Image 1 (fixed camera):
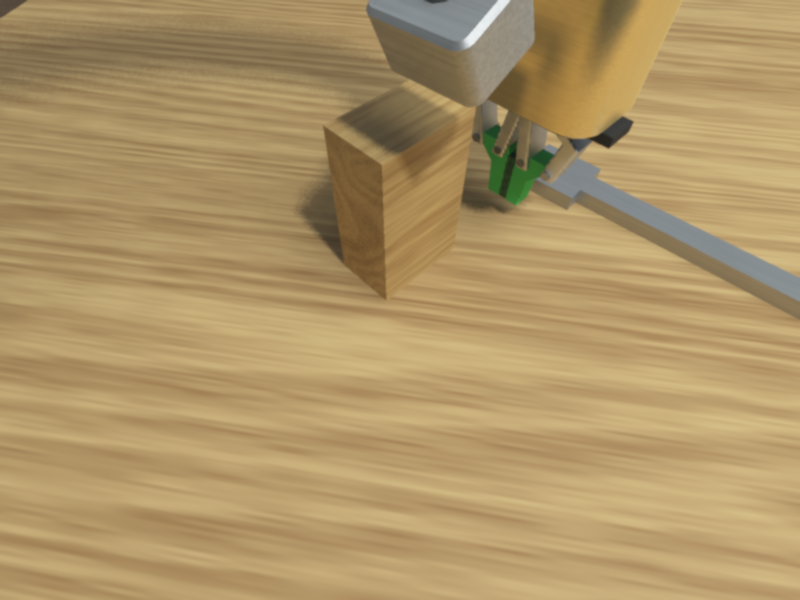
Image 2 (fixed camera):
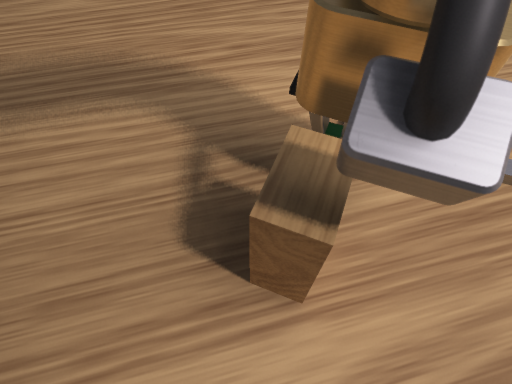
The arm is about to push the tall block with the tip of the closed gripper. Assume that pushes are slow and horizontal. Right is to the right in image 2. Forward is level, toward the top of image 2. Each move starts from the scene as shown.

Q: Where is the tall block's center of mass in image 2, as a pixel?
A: [297, 224]

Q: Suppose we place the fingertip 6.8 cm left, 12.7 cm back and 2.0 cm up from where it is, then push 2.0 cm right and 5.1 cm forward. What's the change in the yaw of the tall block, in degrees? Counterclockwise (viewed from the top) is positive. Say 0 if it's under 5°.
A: 0

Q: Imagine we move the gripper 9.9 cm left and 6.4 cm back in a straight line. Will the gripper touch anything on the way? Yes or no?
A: Yes
